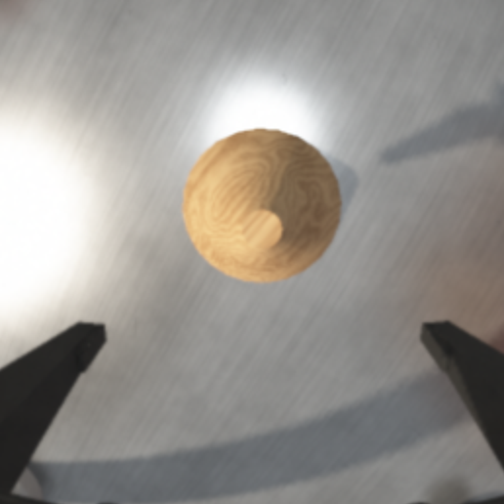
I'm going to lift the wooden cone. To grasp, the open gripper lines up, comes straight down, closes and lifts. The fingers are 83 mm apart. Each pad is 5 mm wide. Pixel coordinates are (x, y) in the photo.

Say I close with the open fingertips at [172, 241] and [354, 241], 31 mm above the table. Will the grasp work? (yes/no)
no
